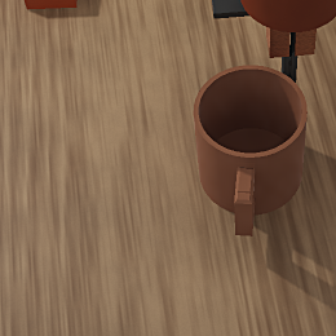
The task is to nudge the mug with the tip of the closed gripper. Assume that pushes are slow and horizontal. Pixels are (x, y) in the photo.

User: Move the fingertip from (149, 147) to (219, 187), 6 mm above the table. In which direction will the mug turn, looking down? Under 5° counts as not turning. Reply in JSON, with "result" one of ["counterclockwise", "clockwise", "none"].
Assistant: {"result": "counterclockwise"}

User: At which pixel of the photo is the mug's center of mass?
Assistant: (250, 152)

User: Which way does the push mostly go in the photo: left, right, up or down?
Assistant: right
